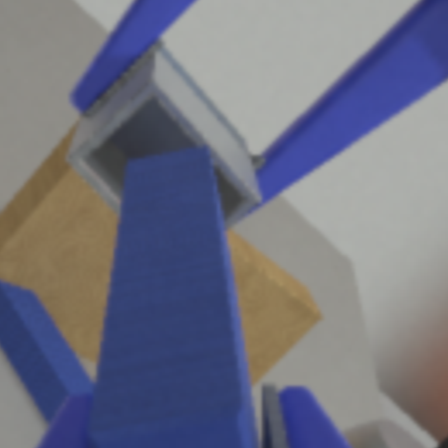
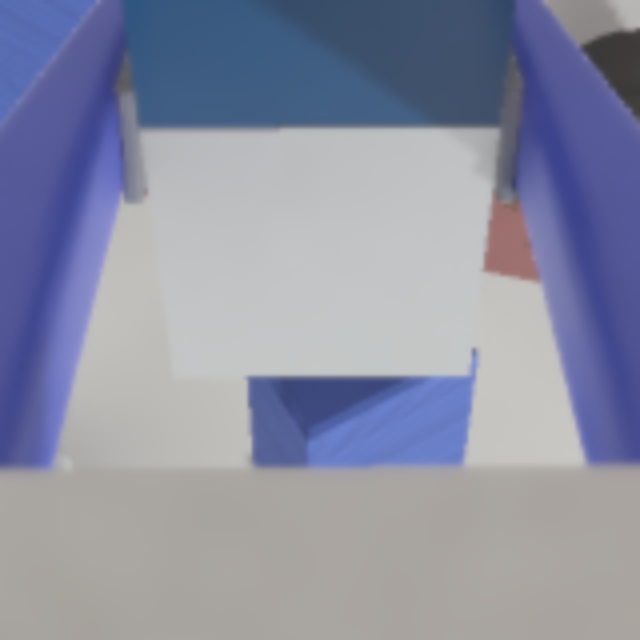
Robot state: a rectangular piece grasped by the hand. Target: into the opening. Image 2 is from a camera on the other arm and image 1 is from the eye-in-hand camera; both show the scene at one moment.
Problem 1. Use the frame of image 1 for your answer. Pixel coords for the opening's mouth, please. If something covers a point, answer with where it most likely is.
[164, 181]
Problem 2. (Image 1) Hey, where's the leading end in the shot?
[180, 213]
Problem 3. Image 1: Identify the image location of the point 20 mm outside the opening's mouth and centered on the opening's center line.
[164, 208]
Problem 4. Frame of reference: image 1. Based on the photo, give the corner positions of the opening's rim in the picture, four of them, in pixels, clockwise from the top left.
[82, 161], [152, 96], [245, 200], [175, 260]
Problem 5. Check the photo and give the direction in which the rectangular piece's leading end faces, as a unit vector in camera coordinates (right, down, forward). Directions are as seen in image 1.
[-0.04, -0.45, 0.89]
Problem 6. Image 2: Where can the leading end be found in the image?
[361, 344]
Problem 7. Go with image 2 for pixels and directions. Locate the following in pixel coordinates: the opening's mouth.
[321, 291]
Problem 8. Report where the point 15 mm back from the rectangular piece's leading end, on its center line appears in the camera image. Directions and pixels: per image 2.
[359, 414]
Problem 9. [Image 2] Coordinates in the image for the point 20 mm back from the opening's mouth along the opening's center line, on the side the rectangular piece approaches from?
[322, 390]
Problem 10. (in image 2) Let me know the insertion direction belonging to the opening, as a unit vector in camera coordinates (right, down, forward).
[0.00, -0.73, -0.68]
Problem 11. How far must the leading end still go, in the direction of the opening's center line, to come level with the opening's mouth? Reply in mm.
10.6 mm
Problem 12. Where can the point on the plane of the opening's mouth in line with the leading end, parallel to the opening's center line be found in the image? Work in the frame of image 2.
[363, 290]
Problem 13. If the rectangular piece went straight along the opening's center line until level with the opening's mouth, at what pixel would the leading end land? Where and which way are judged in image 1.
[180, 198]
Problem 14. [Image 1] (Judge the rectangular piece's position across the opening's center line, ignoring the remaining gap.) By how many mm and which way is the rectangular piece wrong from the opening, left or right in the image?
3.1 mm right
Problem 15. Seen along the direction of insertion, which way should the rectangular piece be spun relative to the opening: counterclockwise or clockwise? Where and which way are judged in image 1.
It should be spun counterclockwise.
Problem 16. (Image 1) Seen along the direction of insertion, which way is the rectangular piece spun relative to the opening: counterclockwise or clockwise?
It's spun clockwise.
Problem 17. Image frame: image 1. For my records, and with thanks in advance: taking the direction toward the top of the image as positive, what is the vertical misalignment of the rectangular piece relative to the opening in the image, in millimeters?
-3.6 mm
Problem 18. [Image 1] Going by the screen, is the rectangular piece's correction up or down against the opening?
The correction is up on the screen.
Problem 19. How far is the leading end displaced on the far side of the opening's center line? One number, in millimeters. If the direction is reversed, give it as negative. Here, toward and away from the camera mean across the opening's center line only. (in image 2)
+0.2
